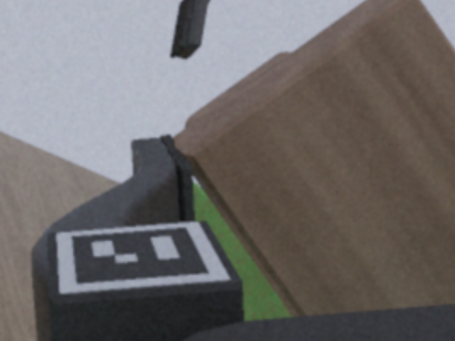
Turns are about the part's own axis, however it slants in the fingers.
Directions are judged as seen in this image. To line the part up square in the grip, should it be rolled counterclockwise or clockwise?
clockwise
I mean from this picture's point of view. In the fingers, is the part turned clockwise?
no
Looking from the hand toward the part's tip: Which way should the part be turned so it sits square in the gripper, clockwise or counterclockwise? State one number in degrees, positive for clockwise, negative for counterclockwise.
31
